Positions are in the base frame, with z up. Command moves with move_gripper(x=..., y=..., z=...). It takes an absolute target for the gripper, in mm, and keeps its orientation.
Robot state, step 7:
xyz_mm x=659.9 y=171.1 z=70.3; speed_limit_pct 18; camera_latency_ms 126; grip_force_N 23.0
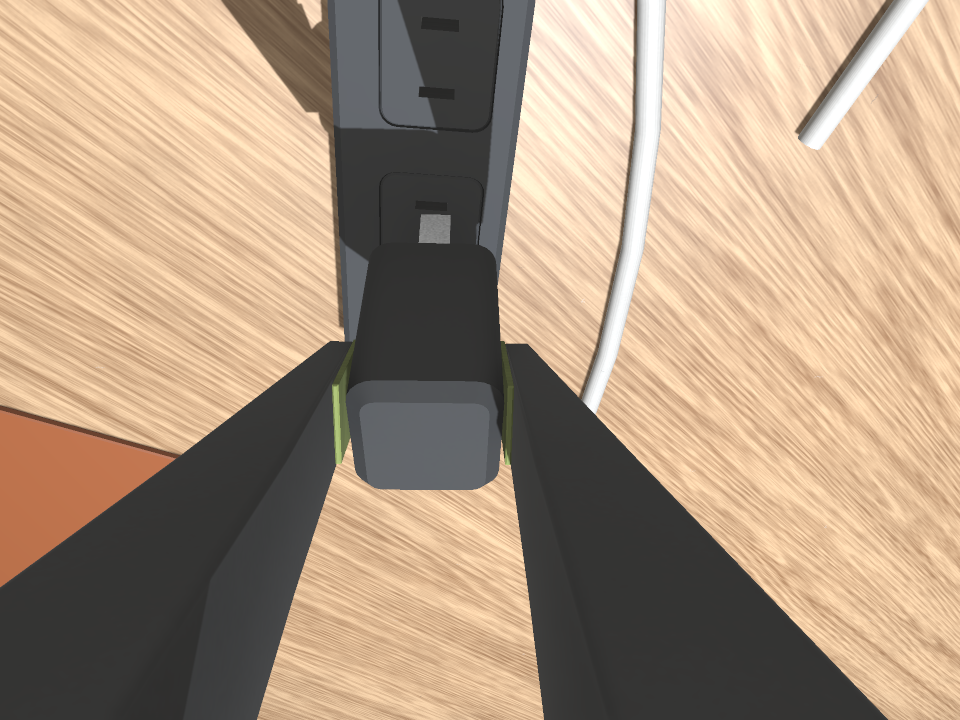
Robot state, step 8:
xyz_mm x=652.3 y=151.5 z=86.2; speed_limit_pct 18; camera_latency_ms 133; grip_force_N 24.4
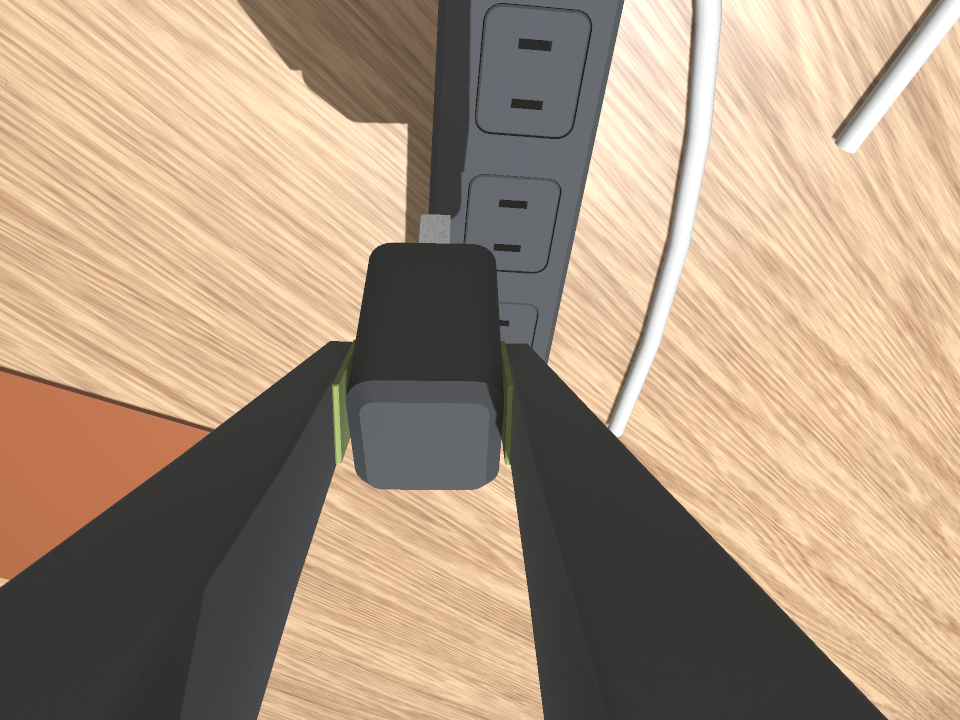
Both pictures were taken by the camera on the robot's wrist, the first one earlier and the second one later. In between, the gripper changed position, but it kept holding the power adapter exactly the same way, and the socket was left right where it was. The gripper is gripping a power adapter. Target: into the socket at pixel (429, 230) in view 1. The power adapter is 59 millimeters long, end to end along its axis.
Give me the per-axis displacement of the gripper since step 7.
x=-7.6 y=-19.6 z=15.9
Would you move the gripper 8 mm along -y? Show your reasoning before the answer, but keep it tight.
Now at x=652.3 y=151.5 z=86.2
Move by x=0.0 y=-8.0 z=0.0
x: 652.3 + 0.0 = 652.3
y: 151.5 - 8.0 = 143.5
z: 86.2 + 0.0 = 86.2
So: move_gripper(x=652.3, y=143.5, z=86.2)
